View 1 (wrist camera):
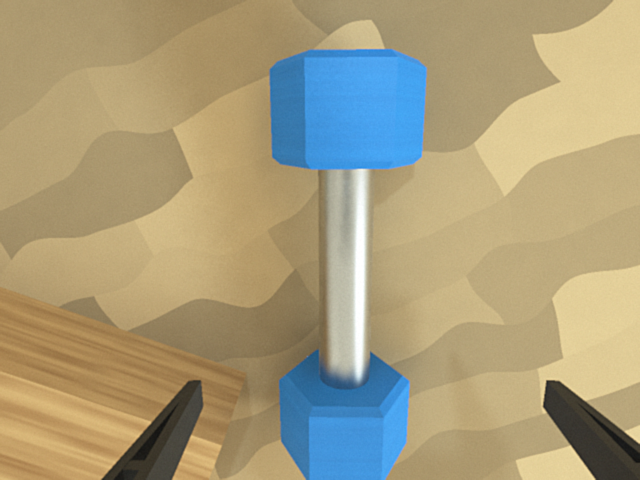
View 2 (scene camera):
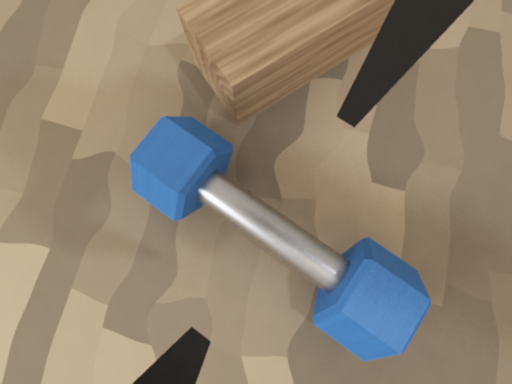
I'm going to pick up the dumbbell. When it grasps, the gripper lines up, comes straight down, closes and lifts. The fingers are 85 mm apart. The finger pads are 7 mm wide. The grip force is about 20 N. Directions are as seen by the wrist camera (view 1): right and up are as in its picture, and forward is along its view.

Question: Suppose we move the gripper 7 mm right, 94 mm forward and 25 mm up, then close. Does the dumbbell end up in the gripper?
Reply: Yes.

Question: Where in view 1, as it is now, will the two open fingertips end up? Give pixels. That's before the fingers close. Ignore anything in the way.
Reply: (271, 268) and (452, 267)

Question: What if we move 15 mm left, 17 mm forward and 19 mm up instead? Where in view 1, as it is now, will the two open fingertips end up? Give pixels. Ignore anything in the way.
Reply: (165, 307) and (459, 306)

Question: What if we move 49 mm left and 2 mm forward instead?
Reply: (16, 389) and (347, 390)

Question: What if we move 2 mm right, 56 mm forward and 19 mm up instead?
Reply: (246, 292) and (470, 291)

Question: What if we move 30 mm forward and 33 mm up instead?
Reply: (228, 256) and (494, 255)

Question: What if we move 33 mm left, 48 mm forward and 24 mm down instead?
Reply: (149, 411) and (383, 412)

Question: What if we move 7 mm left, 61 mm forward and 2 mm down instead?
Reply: (228, 343) and (444, 342)

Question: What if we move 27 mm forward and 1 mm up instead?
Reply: (226, 359) and (498, 358)

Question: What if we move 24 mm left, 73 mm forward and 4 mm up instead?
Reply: (193, 321) and (394, 321)
